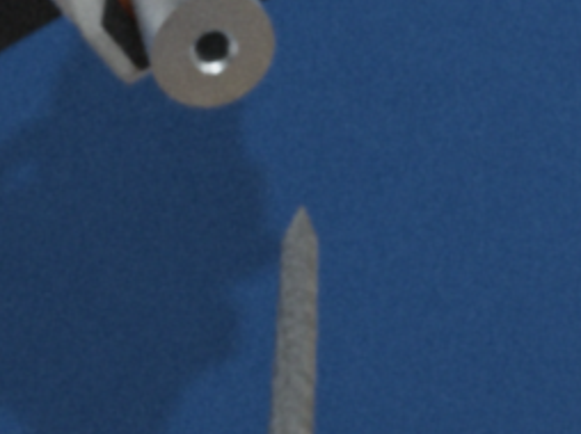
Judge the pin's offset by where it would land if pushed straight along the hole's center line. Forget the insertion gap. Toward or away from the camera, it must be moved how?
Toward the camera

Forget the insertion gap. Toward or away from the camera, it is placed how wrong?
Too far away from the camera

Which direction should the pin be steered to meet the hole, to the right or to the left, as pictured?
It should be steered to the left.

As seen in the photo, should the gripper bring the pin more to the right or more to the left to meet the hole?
It should bring it more to the left.

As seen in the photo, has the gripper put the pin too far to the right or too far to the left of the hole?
It has put it too far to the right.

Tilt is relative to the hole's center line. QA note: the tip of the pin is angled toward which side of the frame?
Right

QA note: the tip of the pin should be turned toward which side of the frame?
Left
